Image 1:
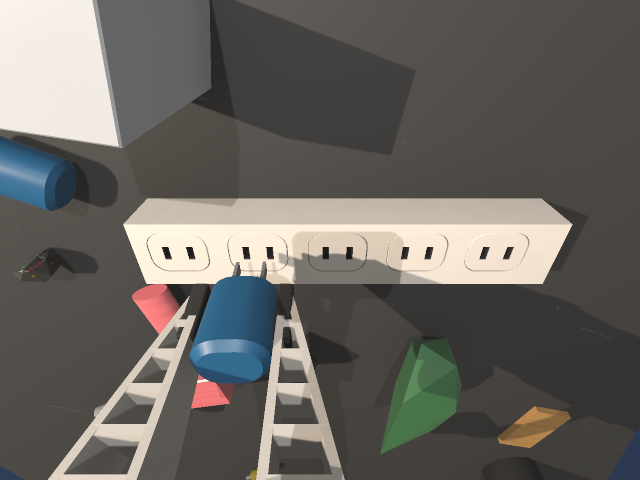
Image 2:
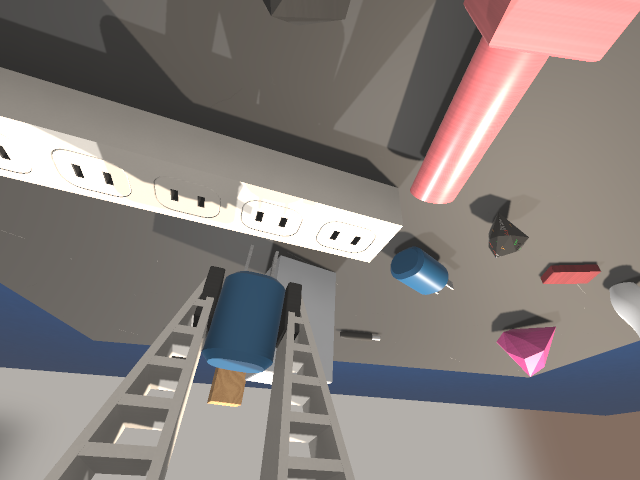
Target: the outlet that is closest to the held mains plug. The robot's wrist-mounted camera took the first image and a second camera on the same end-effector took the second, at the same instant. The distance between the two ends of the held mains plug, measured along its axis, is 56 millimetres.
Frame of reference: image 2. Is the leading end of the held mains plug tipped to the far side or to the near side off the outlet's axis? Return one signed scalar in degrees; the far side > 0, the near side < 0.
0

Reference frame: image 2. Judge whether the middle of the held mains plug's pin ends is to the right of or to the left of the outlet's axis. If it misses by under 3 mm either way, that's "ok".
ok

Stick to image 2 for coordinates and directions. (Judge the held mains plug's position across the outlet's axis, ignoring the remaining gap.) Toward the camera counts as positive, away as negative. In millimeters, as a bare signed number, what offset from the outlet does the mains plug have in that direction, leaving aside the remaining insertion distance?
-5

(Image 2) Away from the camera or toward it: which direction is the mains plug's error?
Away from the camera.

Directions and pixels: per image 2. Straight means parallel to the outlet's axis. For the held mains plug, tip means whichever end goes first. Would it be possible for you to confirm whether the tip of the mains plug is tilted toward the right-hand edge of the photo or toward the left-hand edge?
It is tilted toward the right-hand edge.

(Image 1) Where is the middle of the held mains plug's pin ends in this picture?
(251, 266)

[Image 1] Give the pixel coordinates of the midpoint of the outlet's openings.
(258, 253)

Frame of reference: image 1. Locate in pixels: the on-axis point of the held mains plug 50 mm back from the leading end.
(232, 354)

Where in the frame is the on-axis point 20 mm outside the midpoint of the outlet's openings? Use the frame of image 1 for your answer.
(251, 277)

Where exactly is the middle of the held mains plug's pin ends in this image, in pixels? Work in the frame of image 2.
(264, 250)

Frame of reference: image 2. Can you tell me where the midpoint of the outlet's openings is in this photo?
(271, 219)

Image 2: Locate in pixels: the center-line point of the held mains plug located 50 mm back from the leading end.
(239, 351)

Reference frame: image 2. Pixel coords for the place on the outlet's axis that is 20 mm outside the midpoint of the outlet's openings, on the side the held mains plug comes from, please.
(264, 251)

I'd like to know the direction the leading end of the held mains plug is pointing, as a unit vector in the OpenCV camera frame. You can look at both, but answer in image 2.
[0.09, -0.79, 0.60]

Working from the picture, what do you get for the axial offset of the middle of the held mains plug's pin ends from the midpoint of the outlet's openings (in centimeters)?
1.7 cm

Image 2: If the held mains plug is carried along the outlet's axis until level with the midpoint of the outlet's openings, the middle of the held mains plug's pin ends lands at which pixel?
(269, 224)

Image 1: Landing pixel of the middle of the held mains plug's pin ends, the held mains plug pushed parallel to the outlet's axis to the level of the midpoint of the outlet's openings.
(257, 246)

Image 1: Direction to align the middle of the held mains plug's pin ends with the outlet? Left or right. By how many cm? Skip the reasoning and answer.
right, 0.1 cm

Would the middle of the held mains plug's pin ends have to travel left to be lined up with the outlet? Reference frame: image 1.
no
